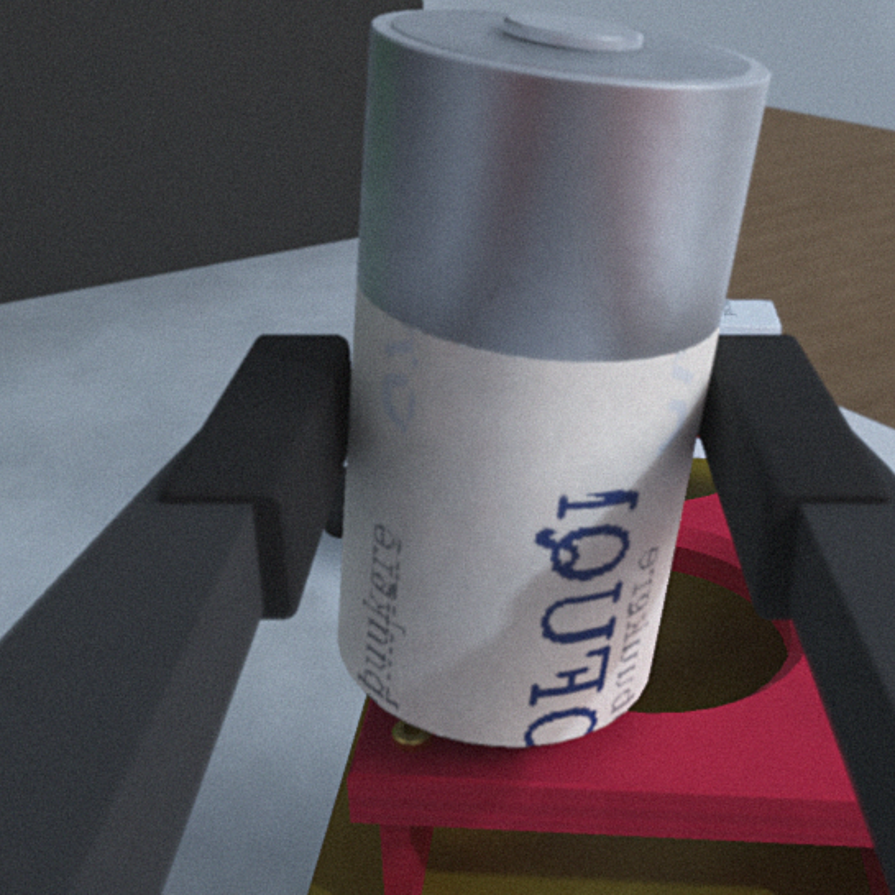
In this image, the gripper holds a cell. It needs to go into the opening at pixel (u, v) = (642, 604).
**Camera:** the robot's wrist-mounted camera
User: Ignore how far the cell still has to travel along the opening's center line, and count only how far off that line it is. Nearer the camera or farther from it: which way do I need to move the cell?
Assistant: Farther from it.

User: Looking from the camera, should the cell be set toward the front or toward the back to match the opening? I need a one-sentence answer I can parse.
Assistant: It should be set toward the back.

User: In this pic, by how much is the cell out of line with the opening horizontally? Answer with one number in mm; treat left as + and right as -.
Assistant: +16 mm

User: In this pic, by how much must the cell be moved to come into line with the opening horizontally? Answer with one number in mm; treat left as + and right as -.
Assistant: -16 mm

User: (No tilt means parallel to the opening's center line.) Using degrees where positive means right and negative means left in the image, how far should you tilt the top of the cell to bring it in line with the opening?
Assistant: -7°

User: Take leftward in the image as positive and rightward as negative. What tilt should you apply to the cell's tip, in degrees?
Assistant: -7°
